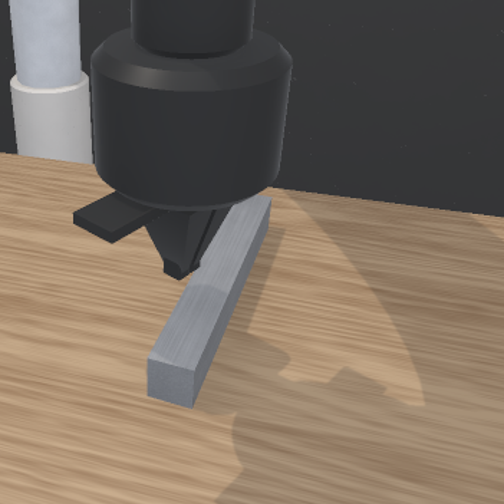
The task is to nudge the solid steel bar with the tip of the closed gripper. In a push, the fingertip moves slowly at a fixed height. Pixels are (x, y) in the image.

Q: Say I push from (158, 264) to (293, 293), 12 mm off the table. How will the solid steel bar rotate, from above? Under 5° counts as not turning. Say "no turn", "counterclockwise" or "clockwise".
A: clockwise
